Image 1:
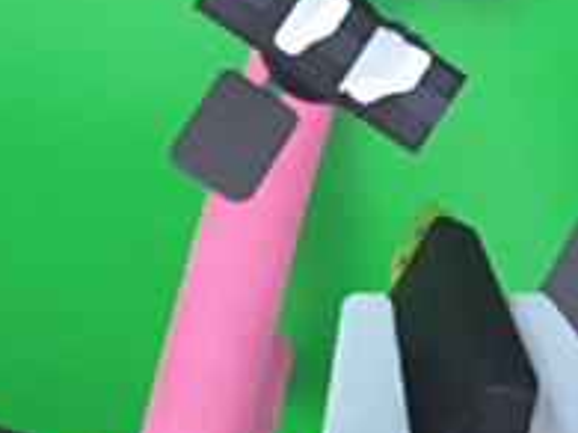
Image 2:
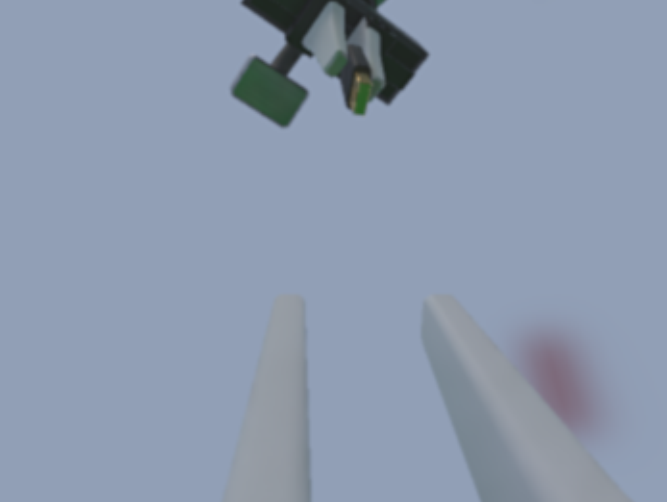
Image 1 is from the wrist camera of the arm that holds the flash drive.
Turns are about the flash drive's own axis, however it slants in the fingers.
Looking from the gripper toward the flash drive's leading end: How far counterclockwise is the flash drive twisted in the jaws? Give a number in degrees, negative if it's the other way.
-27
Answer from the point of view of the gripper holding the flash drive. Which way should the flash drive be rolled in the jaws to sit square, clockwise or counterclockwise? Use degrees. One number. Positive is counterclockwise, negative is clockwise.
27
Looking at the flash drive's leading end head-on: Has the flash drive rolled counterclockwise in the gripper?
Yes
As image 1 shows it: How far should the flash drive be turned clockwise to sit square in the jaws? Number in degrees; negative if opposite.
-27
